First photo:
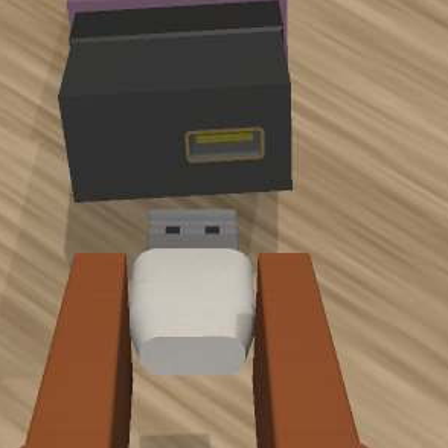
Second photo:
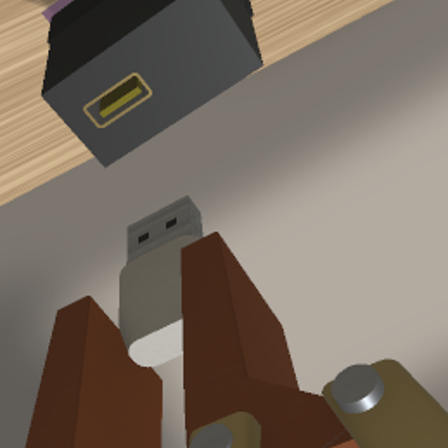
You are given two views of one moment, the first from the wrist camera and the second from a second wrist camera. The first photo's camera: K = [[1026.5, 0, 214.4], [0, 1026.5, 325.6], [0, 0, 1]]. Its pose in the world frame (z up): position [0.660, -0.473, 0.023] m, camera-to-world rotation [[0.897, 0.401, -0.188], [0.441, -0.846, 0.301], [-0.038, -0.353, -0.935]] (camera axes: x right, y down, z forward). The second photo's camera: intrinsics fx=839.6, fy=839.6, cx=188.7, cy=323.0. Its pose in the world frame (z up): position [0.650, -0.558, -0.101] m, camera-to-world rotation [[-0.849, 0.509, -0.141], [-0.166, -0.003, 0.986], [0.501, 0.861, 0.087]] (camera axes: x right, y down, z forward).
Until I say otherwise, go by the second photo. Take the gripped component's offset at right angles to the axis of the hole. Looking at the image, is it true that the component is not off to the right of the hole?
No
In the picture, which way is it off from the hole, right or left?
right
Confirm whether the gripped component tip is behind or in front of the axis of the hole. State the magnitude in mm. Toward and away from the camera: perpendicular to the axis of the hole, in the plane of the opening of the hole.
2.6 mm behind
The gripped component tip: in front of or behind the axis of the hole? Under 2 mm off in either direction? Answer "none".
behind
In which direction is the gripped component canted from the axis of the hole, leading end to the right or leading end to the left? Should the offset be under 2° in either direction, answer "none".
none
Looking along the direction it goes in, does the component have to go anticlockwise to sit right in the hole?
Yes
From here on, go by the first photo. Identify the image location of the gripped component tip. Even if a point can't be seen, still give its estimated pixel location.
(192, 222)
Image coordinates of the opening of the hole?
(225, 144)
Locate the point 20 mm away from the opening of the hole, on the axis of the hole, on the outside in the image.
(228, 203)
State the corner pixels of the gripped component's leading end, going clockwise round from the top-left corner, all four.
(149, 208), (236, 208), (235, 236), (149, 236)
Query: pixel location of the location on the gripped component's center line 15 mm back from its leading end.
(192, 283)
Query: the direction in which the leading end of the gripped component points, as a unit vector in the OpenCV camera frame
[-0.02, -0.60, 0.80]
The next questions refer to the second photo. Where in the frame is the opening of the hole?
(117, 101)
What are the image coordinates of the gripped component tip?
(163, 219)
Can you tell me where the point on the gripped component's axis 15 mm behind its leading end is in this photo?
(166, 276)
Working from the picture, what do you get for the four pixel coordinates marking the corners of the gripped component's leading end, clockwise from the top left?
(126, 226), (187, 193), (201, 213), (140, 244)
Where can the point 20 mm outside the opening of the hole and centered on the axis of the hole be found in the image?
(115, 154)
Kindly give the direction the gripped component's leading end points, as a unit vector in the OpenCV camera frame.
[-0.05, -0.67, 0.74]
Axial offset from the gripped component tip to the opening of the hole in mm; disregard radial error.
36.6 mm
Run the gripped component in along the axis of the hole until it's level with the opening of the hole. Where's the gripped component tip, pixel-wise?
(159, 113)
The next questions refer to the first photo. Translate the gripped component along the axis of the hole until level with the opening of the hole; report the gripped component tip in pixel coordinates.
(192, 109)
